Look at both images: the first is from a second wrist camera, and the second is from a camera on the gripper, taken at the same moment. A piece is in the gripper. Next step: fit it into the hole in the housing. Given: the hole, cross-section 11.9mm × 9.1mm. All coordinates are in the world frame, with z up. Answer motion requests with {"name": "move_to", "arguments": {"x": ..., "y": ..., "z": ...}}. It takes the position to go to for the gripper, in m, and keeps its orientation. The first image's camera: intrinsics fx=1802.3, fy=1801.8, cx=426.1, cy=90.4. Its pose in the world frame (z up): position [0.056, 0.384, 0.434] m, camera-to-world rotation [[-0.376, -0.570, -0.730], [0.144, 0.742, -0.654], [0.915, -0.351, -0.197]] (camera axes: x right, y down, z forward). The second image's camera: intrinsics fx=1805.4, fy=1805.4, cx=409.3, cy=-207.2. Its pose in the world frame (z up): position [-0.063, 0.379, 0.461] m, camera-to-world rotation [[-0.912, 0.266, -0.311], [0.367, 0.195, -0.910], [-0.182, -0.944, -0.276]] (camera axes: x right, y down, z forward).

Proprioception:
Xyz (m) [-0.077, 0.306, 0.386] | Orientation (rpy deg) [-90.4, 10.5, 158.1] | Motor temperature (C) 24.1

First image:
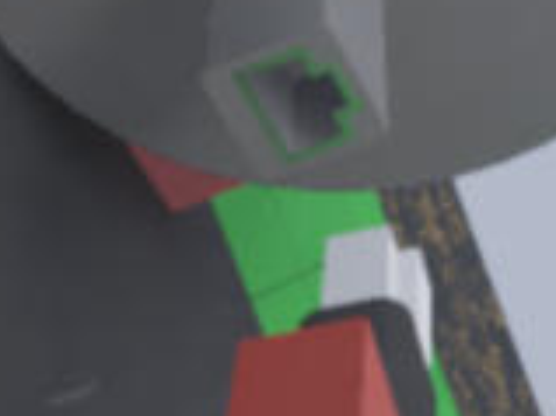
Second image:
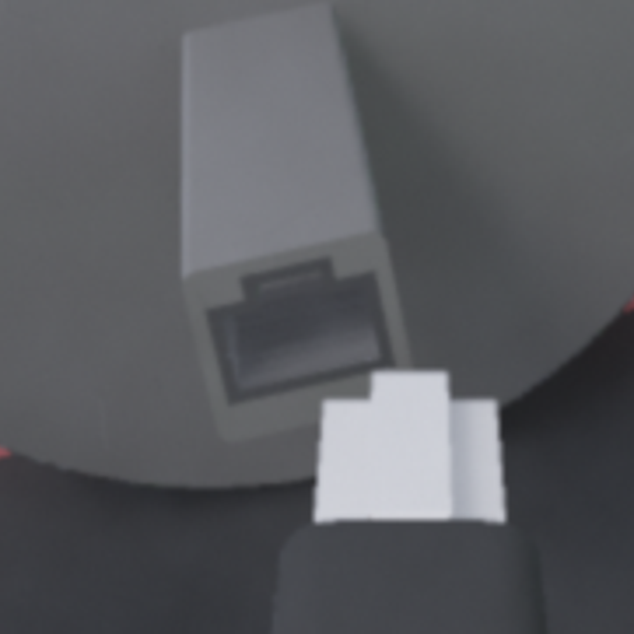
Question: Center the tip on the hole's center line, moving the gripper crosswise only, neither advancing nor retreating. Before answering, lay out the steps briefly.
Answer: Now at [-0.077, 0.306, 0.386]
Move by [0.007, -0.002, -0.006]
x: -0.077 + 0.007 = -0.070
y: 0.306 - 0.002 = 0.304
z: 0.386 - 0.006 = 0.380
So: {"name": "move_to", "arguments": {"x": -0.070, "y": 0.304, "z": 0.380}}
